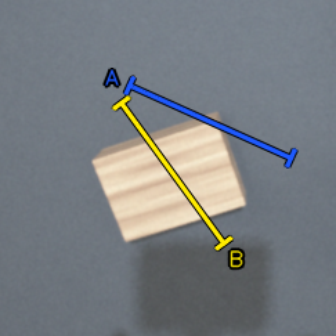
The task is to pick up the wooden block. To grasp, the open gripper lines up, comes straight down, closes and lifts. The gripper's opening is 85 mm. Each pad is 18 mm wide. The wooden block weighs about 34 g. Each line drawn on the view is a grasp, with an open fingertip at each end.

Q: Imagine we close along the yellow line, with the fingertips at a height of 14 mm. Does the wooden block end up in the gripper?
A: Yes
